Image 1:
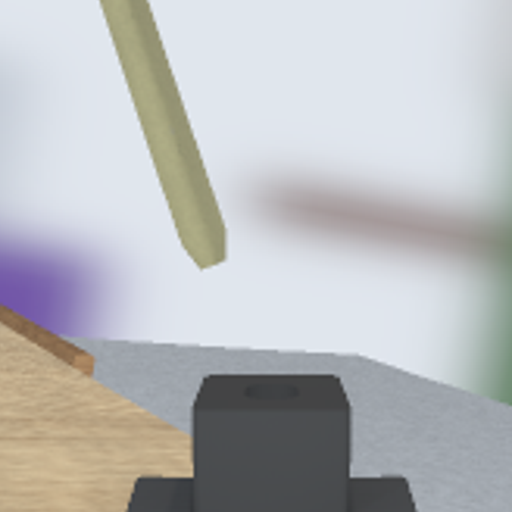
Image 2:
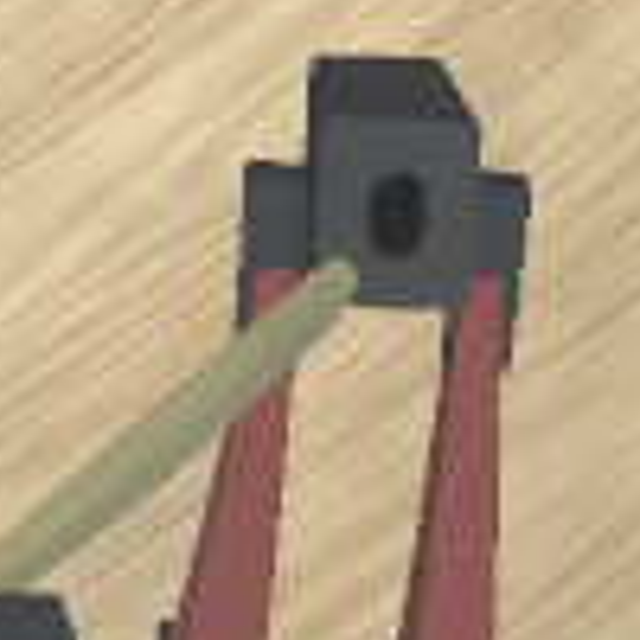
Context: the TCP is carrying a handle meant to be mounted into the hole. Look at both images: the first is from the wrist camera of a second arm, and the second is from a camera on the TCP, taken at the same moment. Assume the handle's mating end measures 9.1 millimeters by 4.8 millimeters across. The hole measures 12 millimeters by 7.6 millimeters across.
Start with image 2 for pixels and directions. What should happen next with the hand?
Tilt the handle's back end 18° to the right and 6° away from the viewer, pivoting on its leading end. Turn it 20° anticlockwise, as seen from its back end. Move the handle 9 mm to the right and 2 mm toward the viewer. Then push it straight in.
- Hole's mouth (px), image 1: (271, 391)
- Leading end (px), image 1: (213, 264)
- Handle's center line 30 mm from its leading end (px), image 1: (144, 62)
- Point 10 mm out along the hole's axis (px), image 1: (271, 323)
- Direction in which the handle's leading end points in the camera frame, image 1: [0.33, 0.94, 0.02]
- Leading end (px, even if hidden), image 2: (340, 285)
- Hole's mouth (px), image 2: (396, 215)
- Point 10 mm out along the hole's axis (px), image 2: (402, 235)
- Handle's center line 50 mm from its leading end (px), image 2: (196, 411)
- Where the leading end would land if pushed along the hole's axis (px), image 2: (334, 244)
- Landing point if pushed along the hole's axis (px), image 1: (214, 397)
